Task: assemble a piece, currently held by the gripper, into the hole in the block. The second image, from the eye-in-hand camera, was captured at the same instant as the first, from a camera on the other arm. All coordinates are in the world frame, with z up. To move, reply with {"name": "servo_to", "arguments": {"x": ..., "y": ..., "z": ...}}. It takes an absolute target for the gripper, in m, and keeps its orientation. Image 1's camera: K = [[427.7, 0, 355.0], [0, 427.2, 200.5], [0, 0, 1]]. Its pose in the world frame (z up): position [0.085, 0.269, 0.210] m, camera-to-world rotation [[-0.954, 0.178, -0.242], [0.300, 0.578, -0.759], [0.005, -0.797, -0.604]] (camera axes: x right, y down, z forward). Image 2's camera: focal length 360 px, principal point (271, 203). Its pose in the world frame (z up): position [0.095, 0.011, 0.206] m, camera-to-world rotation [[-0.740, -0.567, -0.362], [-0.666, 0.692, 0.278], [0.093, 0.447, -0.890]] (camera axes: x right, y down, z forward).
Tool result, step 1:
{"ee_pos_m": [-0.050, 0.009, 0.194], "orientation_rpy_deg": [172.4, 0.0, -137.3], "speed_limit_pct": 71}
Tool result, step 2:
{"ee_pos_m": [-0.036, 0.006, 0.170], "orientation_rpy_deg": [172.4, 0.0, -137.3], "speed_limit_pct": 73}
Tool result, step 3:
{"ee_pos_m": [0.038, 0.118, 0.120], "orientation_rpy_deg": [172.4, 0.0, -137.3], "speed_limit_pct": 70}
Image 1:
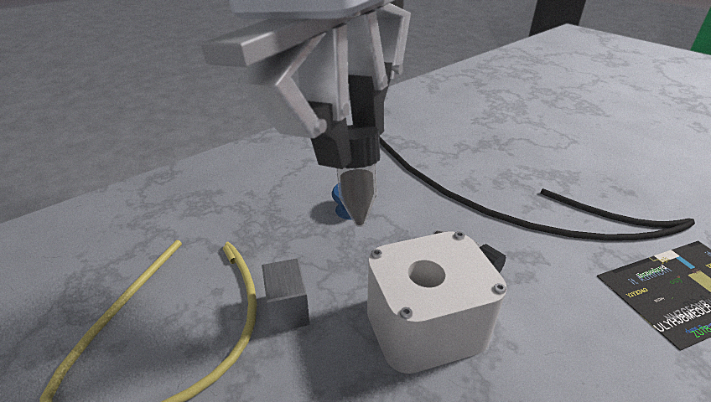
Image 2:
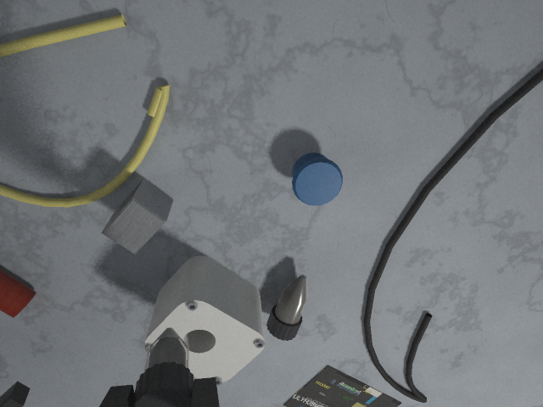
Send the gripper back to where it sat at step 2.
{"name": "servo_to", "arguments": {"x": -0.036, "y": 0.006, "z": 0.170}}

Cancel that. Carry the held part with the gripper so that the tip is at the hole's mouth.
{"name": "servo_to", "arguments": {"x": 0.010, "y": 0.136, "z": 0.097}}
